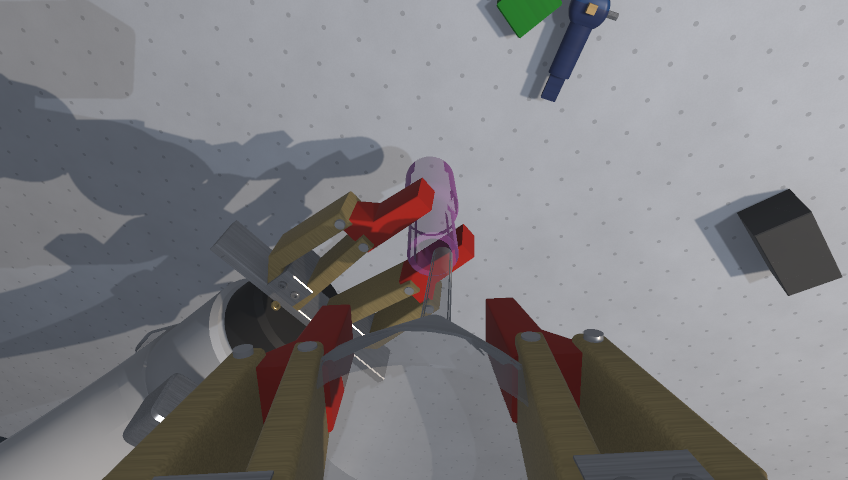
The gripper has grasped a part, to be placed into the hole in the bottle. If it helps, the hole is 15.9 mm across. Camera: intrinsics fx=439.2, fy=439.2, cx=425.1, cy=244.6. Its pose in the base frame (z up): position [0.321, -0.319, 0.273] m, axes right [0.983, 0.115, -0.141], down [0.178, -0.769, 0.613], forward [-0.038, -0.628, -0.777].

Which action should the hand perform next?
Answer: Swing the part's back end 6 degrees to the right, pivoting on its tip. Move the part 4 mm to the left. Then guide it straight in.

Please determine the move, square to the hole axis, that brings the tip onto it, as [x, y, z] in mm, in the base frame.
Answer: [-3.8, -1.3, 0.7]

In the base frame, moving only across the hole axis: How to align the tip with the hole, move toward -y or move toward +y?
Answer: -y

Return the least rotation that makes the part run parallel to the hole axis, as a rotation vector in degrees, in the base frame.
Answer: [0, 6, -1]

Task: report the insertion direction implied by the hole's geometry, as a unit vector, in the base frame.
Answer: [-0.13, -0.15, -0.98]

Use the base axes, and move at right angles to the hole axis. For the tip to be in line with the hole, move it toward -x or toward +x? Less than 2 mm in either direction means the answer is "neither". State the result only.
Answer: -x

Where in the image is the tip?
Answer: [442, 255]

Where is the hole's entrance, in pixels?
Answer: [432, 255]

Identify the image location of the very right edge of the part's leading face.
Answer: [452, 255]

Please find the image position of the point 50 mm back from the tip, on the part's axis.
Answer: [433, 337]

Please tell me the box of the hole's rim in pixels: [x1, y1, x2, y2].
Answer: [413, 238, 451, 271]

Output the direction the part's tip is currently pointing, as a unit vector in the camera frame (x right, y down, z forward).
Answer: [0.09, -0.49, 0.87]

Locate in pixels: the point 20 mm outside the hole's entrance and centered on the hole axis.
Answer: [434, 283]

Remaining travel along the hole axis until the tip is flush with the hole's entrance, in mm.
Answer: 2 mm

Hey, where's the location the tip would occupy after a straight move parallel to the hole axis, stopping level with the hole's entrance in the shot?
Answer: [442, 253]
